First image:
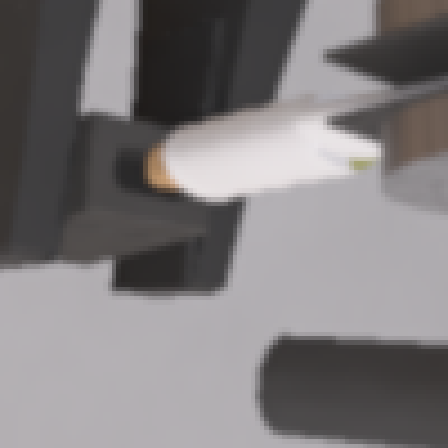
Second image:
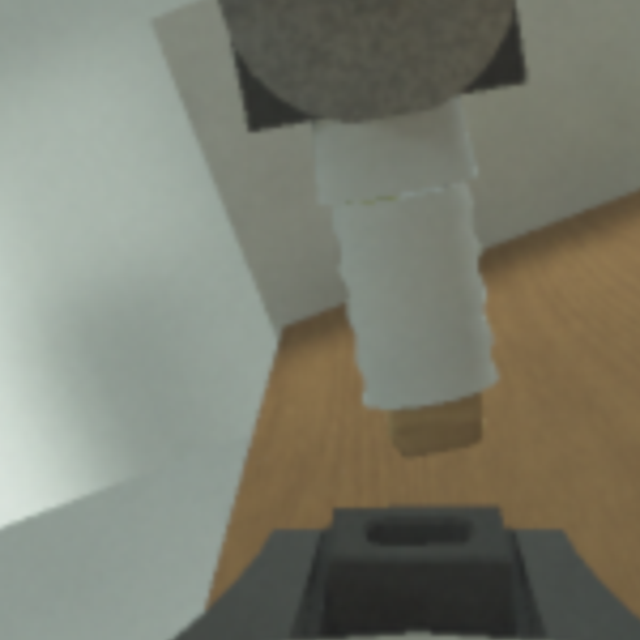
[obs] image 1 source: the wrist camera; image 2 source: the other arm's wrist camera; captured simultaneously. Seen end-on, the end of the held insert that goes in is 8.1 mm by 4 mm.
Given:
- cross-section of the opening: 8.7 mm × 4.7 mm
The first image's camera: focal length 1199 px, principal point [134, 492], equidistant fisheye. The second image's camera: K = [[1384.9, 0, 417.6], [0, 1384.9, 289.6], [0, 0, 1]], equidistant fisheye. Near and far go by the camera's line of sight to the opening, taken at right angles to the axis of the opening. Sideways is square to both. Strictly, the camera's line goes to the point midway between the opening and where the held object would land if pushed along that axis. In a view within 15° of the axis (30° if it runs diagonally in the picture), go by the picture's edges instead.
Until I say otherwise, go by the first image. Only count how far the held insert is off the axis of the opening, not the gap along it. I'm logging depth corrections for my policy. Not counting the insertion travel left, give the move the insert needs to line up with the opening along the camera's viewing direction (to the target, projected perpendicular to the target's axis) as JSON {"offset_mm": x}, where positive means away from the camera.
{"offset_mm": 2.4}
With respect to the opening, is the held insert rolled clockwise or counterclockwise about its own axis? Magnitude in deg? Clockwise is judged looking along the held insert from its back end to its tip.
counterclockwise, 7.0°
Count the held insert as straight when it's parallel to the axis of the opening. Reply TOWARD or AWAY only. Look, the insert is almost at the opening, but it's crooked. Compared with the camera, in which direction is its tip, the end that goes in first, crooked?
TOWARD
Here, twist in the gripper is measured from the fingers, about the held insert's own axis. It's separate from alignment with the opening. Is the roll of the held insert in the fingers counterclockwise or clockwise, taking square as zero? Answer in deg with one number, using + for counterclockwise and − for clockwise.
4.5
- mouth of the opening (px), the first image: [153, 172]
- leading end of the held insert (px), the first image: [174, 170]
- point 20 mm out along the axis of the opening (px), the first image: [267, 130]
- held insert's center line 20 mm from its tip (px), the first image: [326, 135]
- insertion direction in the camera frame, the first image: [-0.51, -0.03, 0.86]
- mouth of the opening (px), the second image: [418, 530]
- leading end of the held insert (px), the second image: [440, 445]
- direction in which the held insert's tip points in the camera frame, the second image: [0.15, 0.95, 0.27]
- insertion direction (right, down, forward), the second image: [0.00, 0.96, 0.27]
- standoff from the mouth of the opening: 0.0072 m
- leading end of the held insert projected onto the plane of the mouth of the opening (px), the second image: [439, 522]
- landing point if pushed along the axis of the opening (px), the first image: [136, 184]
